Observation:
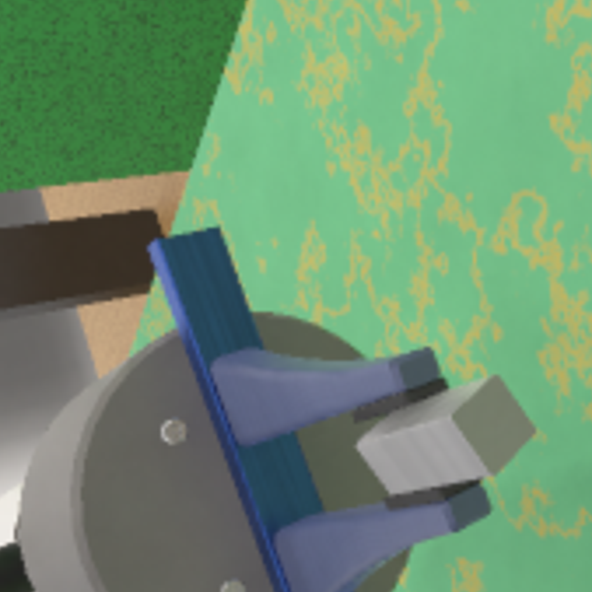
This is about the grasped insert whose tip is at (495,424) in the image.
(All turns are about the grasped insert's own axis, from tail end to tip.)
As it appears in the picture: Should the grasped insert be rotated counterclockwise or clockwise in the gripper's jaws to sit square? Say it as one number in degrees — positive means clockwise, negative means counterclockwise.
17
